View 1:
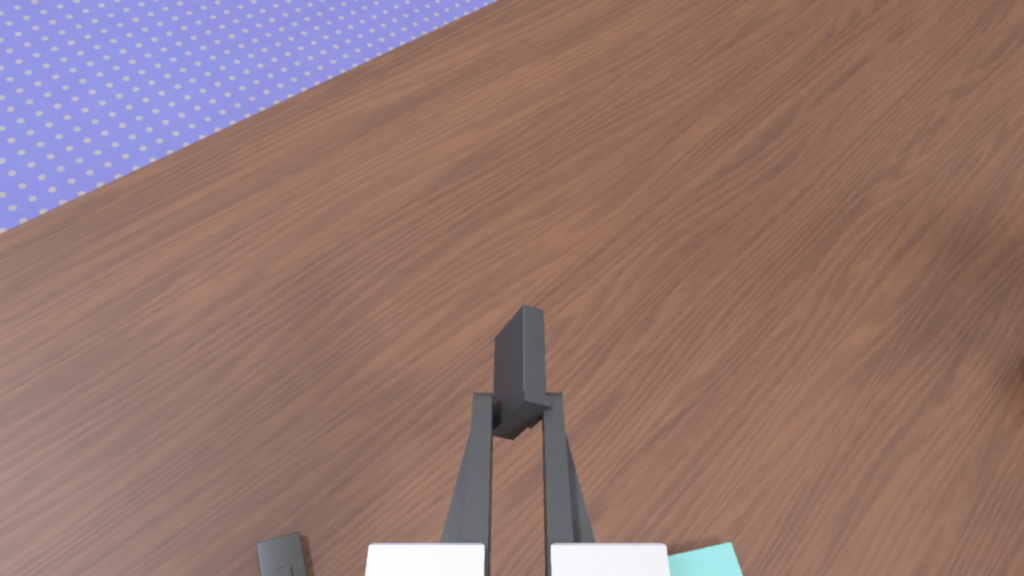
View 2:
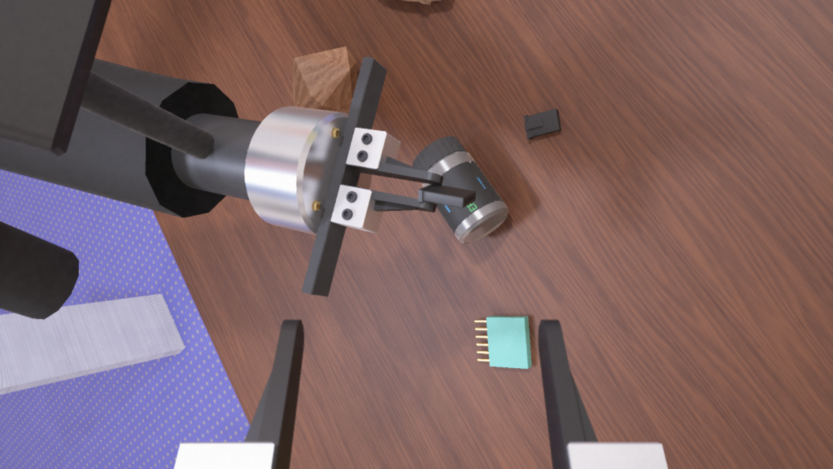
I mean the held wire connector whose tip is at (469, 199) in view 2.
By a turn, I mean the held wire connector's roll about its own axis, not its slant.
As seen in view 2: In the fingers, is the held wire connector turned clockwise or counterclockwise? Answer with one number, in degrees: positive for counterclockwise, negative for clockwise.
26

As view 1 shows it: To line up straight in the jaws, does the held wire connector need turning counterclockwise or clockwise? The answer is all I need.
Counterclockwise

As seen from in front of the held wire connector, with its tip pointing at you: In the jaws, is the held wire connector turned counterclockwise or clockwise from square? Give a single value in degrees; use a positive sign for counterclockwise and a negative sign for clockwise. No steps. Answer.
26

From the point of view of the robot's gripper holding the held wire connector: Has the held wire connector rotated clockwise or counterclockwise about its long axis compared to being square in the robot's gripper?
Clockwise
